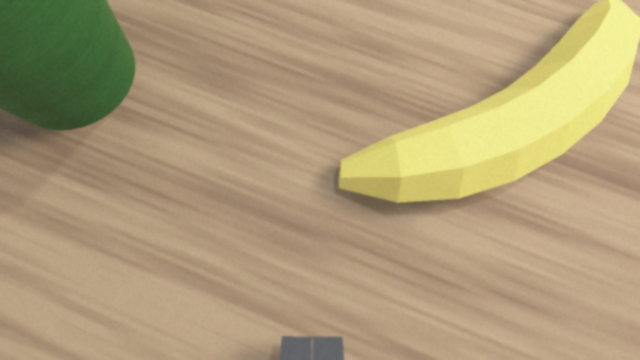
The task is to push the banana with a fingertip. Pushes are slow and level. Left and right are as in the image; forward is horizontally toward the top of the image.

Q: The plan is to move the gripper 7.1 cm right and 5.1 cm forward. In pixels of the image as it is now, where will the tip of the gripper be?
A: (535, 173)

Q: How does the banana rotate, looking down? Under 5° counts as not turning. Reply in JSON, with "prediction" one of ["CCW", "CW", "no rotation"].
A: {"prediction": "no rotation"}

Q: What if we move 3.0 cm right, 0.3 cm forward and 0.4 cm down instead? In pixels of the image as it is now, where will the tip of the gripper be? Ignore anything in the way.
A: (414, 333)

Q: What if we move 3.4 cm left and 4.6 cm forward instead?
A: (204, 188)

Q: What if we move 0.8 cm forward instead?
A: (312, 316)
